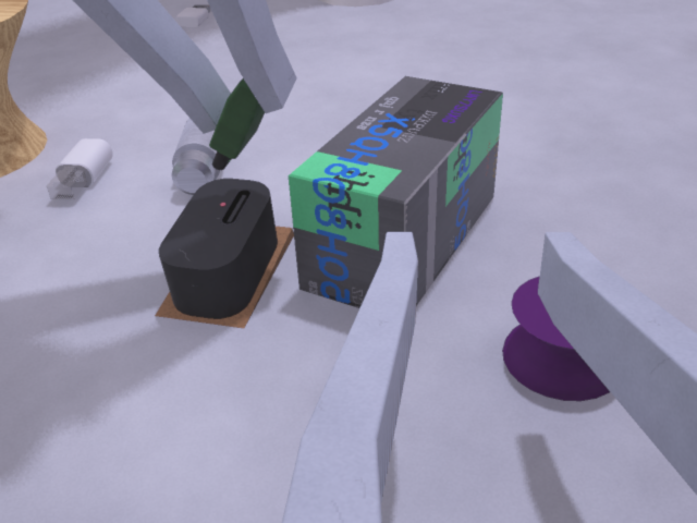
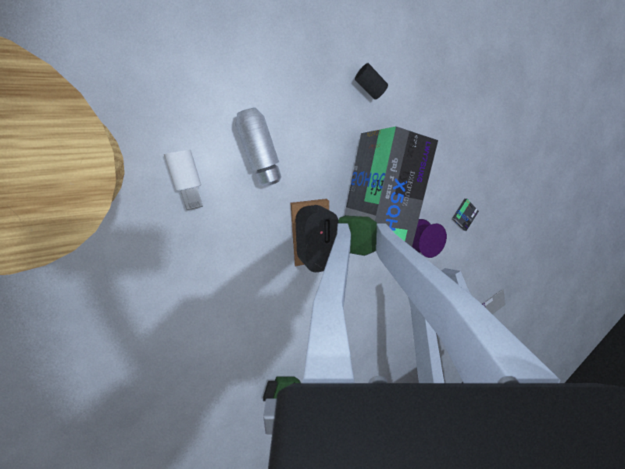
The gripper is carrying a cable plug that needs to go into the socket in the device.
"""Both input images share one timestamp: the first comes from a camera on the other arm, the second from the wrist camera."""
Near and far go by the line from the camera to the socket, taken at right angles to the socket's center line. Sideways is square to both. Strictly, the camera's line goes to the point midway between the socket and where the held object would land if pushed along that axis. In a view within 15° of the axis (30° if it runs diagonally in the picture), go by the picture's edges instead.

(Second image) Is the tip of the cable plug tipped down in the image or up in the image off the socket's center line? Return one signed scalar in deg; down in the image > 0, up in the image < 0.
+22
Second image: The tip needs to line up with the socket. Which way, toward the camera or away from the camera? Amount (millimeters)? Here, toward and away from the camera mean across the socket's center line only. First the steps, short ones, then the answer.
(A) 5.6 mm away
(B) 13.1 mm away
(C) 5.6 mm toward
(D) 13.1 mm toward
The second image: tip at (334, 232), socket at (327, 231)
The first image: tip at (226, 156), socket at (236, 206)
Let g be the gap along the axis, d the offset away from the second image's camera, and s the offset downward in the second image
s ≈ -2.3 mm
In the second image it looks 4.8 mm out along the axis: 0.52 g + 0.86 d + 0.01 s = 4.8
In the first image it looks 18.5 mm out along the axis: 0.81 g - 0.53 d - 0.24 s = 18.5
Solving: g = 18.5 mm, d = -5.6 mm
Final answer: A
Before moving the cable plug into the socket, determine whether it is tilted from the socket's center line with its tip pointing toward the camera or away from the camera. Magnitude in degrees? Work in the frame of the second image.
18° toward
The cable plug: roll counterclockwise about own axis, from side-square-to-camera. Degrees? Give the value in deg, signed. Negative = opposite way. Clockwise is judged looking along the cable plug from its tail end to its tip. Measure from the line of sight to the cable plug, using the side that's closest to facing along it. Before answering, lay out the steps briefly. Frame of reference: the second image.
Across its tip, its midline runs from (333, 219) to (335, 245)
Square to the camera, that would run from (335, 219) to (332, 246)
So it's rolled about 18° counterclockwise
Final answer: +18
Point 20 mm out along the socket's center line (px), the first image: (227, 161)
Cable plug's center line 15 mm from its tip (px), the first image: (239, 123)
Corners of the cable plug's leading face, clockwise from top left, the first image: (229, 141), (241, 147), (221, 172), (209, 166)
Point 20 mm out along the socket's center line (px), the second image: (338, 239)
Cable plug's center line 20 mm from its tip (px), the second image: (356, 235)
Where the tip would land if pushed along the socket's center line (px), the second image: (324, 225)
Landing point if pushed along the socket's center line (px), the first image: (234, 197)
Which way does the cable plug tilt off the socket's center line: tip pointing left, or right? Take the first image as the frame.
Left
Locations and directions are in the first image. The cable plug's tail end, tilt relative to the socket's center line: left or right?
Right
